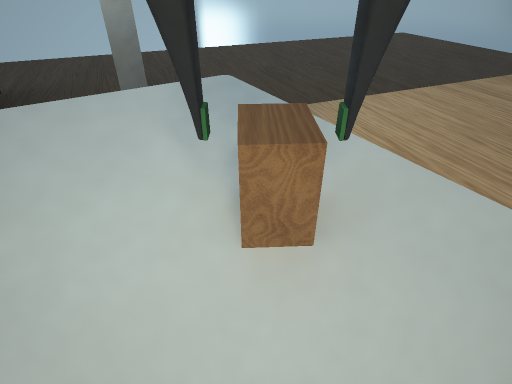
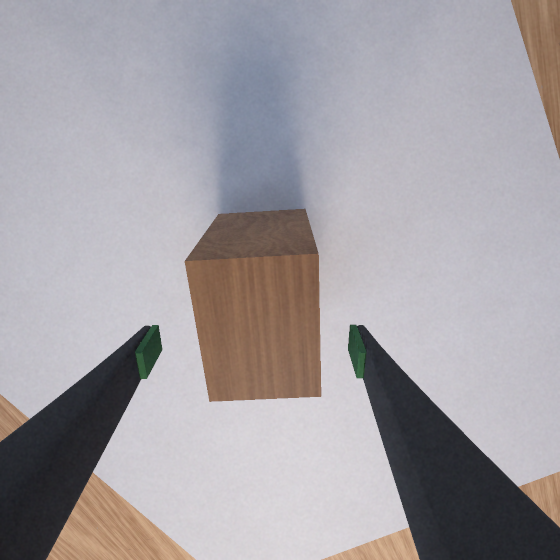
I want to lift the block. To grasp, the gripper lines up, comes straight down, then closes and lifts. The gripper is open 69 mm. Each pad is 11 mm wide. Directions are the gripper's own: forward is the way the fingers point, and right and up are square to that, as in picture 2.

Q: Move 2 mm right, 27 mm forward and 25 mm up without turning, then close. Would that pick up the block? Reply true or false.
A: true

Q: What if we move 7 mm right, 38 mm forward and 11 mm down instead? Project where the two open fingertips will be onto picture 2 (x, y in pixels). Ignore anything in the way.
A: (203, 312) and (347, 312)

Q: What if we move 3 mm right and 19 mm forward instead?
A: (181, 312) and (347, 311)

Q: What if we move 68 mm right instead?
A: (346, 336) and (534, 336)

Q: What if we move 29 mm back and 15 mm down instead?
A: (138, 430) and (361, 430)

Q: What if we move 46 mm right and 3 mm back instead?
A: (286, 341) and (479, 341)

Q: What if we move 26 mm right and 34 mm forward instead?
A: (240, 297) and (392, 296)

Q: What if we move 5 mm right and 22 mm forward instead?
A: (188, 308) and (351, 308)
